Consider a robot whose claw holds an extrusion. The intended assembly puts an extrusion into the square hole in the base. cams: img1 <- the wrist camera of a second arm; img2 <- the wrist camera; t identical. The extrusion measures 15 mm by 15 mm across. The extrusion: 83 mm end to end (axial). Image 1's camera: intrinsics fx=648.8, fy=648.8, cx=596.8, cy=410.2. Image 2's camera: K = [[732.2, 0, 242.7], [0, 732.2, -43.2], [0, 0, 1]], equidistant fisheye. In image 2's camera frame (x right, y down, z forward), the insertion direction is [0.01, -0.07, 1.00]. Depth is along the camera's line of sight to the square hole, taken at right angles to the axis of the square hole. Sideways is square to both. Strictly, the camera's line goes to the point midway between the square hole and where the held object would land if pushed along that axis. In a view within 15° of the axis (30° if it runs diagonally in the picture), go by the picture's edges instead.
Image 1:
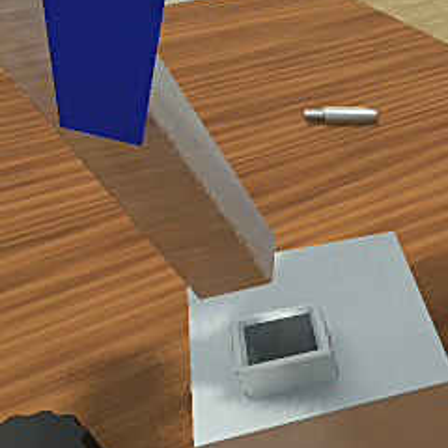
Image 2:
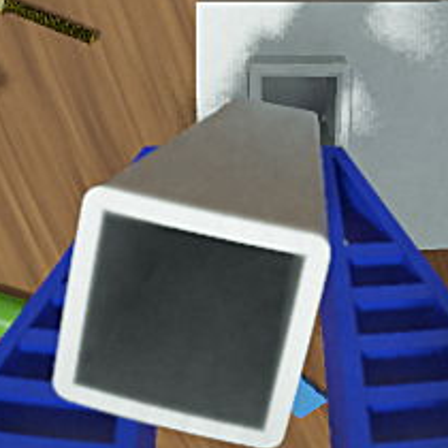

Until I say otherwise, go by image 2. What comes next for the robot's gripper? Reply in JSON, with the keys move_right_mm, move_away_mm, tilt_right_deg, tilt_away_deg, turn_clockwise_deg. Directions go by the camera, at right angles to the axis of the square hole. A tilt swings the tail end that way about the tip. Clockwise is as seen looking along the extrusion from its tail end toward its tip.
{"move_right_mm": 6.8, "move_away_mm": 2.6, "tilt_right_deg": 3, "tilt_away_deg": 12, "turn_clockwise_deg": -11}

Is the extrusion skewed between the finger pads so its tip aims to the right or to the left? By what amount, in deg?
Right, 5.4°

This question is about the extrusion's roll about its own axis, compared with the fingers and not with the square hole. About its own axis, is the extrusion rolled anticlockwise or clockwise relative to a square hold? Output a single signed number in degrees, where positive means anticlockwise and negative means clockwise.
-11.3
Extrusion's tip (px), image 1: [238, 266]
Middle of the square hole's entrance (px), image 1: [279, 335]
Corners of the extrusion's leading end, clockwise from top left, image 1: [205, 250], [276, 234], [272, 282], [197, 300]
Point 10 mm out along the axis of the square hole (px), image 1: [265, 301]
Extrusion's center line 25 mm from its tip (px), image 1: [158, 159]
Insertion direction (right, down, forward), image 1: [-0.05, 0.68, 0.73]
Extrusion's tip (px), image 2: [267, 146]
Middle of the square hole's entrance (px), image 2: [299, 114]
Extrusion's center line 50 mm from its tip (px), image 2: [238, 211]
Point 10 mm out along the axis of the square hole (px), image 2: [302, 129]
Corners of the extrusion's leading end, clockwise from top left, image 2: [233, 95], [319, 112], [301, 197], [216, 179]
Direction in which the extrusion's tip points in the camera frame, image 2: [0.09, 0.12, 0.99]
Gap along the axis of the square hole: 24.5 mm
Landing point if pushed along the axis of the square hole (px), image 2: [264, 107]
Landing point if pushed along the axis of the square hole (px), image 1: [275, 355]

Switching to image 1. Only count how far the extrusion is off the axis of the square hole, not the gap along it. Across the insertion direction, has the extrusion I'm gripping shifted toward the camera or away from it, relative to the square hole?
It has shifted toward the camera.

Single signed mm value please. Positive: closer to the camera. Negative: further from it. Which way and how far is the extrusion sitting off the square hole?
6.9
